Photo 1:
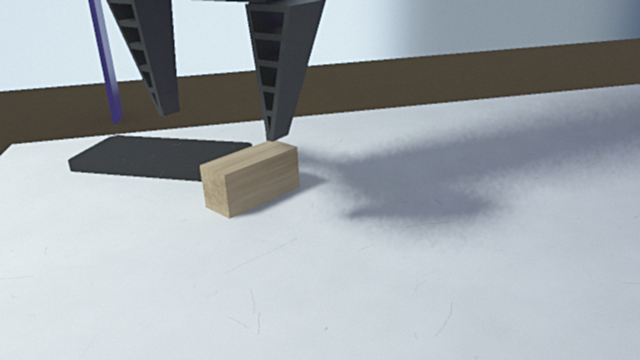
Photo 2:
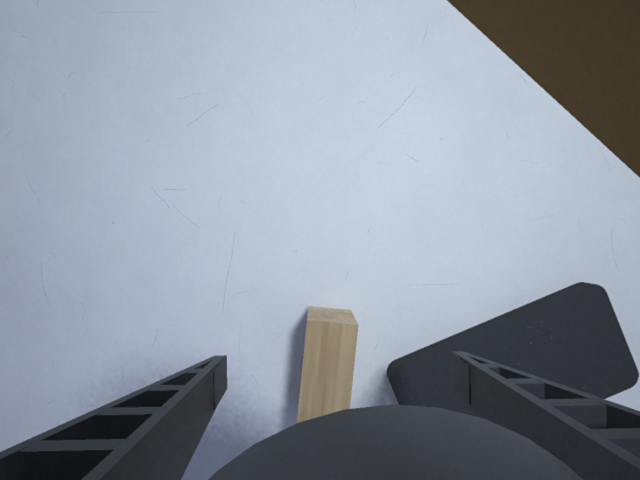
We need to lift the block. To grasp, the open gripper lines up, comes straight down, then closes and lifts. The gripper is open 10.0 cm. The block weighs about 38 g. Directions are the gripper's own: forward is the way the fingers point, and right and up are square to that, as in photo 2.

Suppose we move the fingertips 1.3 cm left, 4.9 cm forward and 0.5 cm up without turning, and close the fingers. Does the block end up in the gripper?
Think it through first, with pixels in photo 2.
Open fingertips: [229, 327] and [392, 325]
Their height above the table: 1.3 cm
Way in: clear.
The fingers overlap it by 2.0 cm from their tips.
Width at the pads: 2.8 cm
Once gripped, the pads press on it head-on.
Weight: about 38 g
Center of mass: [325, 370], 2.7 cm horizontally from the middle of where it's gripped
The pads can hold that.
Answer: Yes
